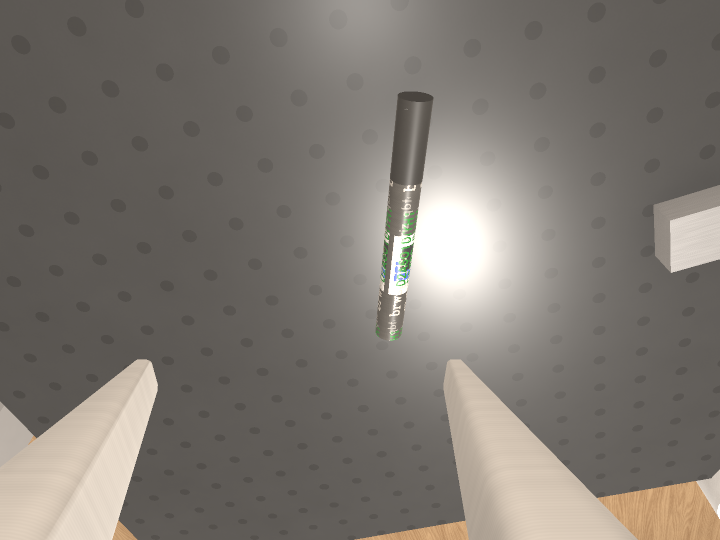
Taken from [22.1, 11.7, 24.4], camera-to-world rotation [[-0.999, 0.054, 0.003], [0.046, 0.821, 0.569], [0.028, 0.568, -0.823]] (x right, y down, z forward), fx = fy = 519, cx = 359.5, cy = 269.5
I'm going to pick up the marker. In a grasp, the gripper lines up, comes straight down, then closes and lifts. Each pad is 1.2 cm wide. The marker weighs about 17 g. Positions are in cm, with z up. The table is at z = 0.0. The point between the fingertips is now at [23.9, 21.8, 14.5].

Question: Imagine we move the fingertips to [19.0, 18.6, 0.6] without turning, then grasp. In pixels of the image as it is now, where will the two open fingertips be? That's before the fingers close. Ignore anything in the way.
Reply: [336, 91] and [505, 94]

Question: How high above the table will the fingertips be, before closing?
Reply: 0.6 cm

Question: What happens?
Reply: It's held firmly, and lifts cleanly.
